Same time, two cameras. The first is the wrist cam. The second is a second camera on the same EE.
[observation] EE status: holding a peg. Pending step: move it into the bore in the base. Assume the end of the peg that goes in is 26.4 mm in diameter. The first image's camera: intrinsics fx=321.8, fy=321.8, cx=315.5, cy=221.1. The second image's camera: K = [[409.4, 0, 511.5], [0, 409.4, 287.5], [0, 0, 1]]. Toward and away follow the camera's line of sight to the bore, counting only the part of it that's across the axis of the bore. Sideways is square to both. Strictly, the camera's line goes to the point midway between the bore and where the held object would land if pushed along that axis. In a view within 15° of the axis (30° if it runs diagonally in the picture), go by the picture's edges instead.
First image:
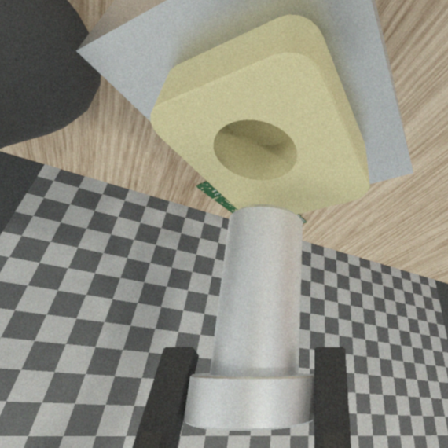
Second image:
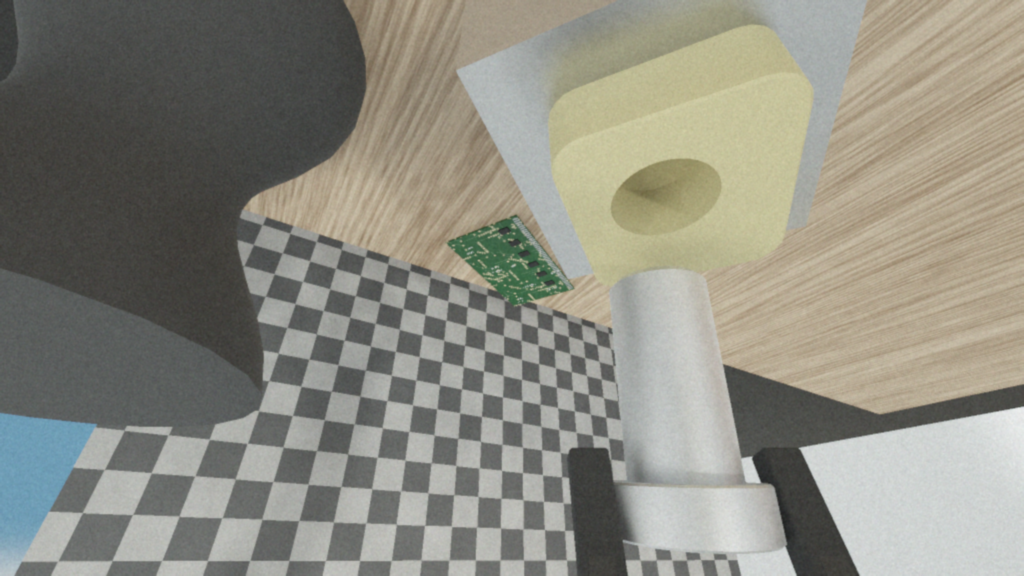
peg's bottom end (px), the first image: (266, 217)
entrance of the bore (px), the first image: (256, 153)
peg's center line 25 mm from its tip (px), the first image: (261, 285)
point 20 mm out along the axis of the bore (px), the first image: (248, 201)
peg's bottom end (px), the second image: (655, 282)
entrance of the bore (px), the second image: (664, 200)
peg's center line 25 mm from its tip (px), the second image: (667, 369)
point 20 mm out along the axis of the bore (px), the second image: (681, 262)
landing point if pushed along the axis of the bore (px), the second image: (648, 252)
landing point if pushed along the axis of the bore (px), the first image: (269, 193)
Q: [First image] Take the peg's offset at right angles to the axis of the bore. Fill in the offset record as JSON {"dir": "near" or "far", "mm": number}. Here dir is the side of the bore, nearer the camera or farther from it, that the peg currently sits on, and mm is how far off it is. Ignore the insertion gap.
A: {"dir": "far", "mm": 20.6}
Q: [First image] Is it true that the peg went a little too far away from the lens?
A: Yes
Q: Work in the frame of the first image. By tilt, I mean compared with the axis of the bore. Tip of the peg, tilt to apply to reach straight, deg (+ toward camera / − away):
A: -9°
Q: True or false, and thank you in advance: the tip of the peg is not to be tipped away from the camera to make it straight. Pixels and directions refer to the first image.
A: False
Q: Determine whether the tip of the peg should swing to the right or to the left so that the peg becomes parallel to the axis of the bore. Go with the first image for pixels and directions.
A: right
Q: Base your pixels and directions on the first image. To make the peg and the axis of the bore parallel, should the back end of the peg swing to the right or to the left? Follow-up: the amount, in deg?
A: 2° left
